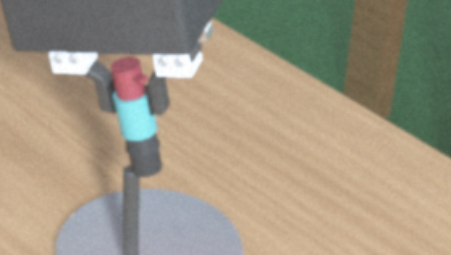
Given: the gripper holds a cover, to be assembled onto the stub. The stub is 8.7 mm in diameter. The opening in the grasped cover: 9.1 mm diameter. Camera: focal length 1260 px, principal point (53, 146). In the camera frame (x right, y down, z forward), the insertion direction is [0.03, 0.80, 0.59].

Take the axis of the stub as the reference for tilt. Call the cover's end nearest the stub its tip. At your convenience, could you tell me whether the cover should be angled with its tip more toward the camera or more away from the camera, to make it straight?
Away
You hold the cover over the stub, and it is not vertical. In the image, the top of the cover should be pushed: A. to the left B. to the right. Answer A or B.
B
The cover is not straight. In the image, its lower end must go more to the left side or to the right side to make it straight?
left
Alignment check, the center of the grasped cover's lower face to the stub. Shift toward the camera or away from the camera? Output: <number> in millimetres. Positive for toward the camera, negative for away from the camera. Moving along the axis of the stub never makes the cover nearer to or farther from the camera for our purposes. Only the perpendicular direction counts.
-1.4
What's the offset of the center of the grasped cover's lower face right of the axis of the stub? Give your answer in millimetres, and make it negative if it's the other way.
8.2
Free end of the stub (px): (131, 169)
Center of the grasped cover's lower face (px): (147, 168)
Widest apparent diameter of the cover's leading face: 31 px
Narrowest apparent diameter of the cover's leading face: 17 px
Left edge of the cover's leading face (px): (131, 170)
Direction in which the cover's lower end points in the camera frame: [0.21, 0.82, 0.53]
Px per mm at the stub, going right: 2.0
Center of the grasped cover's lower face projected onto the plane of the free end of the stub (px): (147, 171)
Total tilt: 10.7 deg
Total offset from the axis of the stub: 8.3 mm
